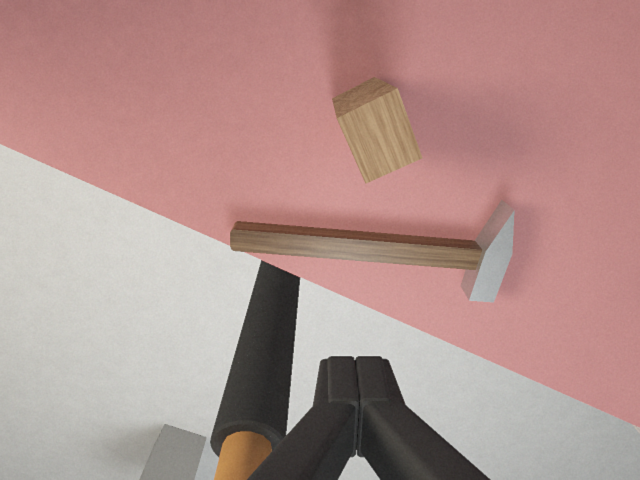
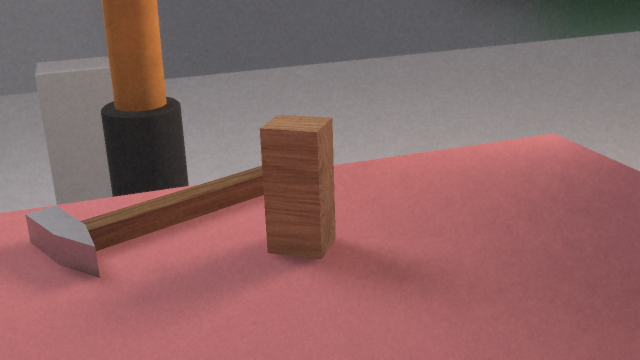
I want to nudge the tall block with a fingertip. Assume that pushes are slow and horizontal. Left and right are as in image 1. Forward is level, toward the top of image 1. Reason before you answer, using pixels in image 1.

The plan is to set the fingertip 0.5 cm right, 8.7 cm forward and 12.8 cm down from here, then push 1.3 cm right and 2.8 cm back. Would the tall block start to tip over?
Center of mass: [370, 123]
Path: [351, 69] to [373, 124]
The push is 8.3 cm up, and the edge of the base is 2.0 cm past the center of mass.
Tipping takes table friction over about 0.2, and most tables have more.
Answer: Yes.
